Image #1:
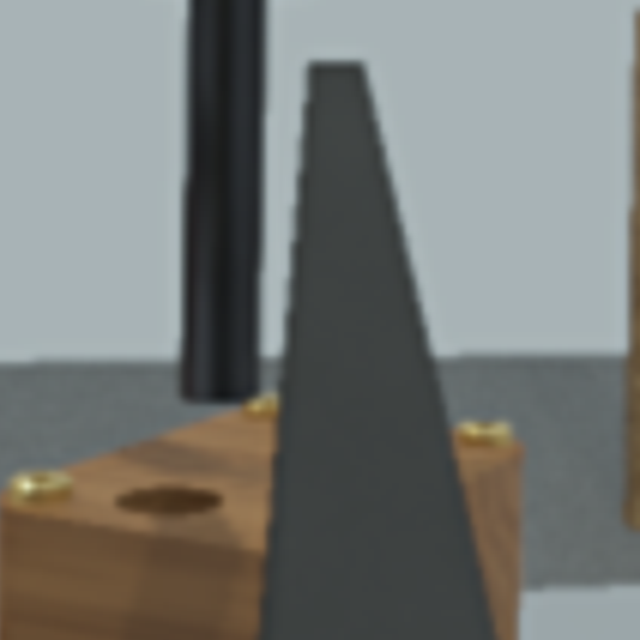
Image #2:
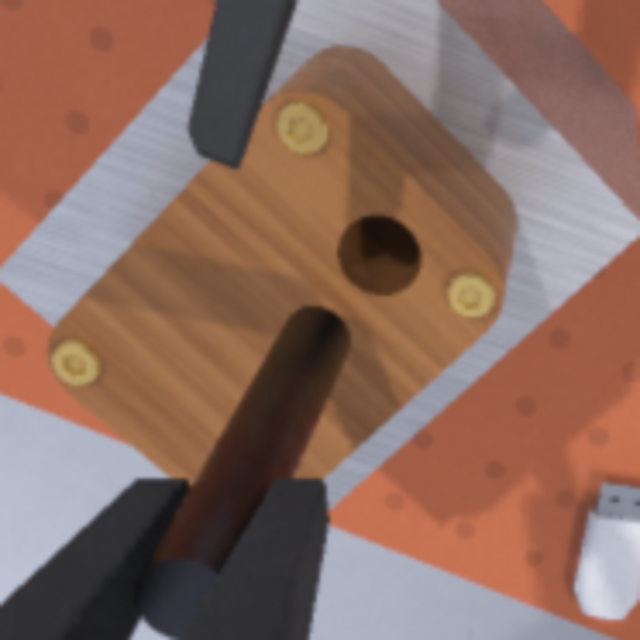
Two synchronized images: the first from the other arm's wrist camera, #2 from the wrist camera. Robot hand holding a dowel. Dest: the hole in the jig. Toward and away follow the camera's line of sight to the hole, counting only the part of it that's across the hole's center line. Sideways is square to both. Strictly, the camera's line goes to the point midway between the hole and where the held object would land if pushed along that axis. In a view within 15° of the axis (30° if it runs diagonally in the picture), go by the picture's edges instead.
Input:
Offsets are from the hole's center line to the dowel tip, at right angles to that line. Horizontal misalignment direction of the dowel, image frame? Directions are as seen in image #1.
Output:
right

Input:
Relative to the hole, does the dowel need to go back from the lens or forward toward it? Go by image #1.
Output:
Forward toward the lens, 10.3 mm.

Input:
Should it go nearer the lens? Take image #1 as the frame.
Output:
Yes

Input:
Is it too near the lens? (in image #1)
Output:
No
